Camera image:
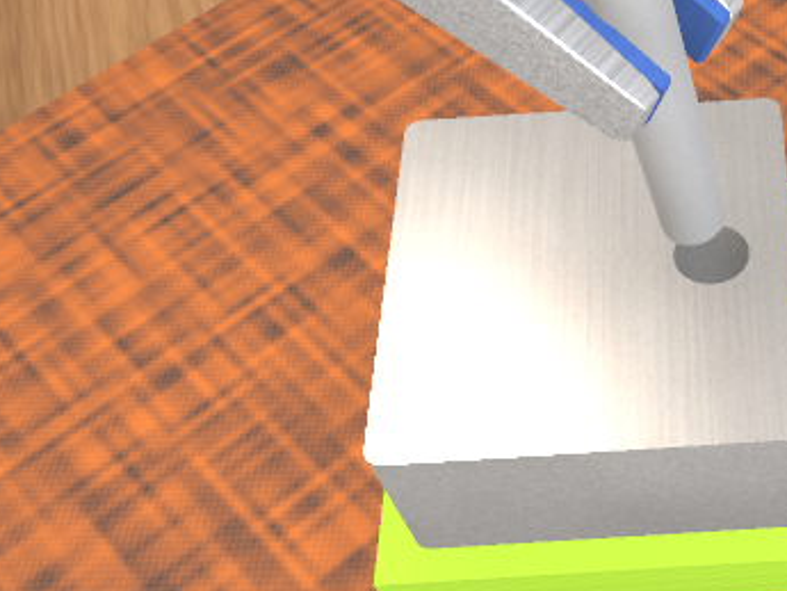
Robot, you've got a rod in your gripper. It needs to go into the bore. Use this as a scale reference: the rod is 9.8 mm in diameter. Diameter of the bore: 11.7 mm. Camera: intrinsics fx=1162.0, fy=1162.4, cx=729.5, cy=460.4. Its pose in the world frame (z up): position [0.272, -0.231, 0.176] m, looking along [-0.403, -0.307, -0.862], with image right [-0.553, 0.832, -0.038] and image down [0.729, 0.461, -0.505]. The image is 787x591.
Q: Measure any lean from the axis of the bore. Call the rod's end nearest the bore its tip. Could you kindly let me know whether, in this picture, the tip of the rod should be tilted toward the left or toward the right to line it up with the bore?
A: The tip should be tilted toward the left.
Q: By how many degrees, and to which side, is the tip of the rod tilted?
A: 7° to the right
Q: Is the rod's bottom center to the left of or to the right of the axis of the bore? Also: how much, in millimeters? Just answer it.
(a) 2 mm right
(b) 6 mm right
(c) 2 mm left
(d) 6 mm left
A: c
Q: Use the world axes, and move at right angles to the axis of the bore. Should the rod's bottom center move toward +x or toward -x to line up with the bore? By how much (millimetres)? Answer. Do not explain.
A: 0 mm
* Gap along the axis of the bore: 7 mm
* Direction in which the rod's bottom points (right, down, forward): [0.15, 0.41, 0.90]
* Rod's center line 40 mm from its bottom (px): (632, 12)
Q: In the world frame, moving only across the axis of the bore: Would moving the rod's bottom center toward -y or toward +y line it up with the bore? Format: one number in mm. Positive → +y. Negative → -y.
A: 3
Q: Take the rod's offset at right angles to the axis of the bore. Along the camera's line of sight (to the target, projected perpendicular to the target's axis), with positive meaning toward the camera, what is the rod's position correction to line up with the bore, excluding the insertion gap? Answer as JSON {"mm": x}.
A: {"mm": 2}
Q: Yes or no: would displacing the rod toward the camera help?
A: Yes
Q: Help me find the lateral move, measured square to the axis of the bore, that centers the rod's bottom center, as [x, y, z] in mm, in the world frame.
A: [-0.2, 2.7, 0.0]
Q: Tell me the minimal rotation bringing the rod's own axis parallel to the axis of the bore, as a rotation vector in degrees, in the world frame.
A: [-2, -8, 0]
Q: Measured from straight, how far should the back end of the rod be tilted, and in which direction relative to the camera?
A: 5°, away from the camera
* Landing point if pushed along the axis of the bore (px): (696, 247)
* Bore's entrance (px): (711, 253)
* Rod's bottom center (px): (693, 217)
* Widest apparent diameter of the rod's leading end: 66 px
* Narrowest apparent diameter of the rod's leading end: 53 px
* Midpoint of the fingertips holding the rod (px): (687, 72)
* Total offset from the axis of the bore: 3 mm
